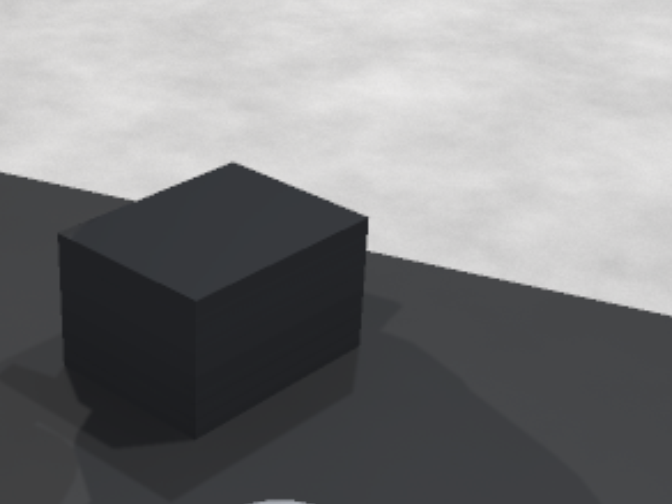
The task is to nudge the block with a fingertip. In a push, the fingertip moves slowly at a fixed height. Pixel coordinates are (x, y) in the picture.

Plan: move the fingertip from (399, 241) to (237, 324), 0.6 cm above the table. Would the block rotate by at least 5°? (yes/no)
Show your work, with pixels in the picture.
In the picture, it goes mostly left.
The center of mass is at (215, 292). Projected to the push's height, it's at (214, 335).
The push's line passes through the center of mass.
Pushing left, through the center of mass, slides it with almost no turn.
Answer: no
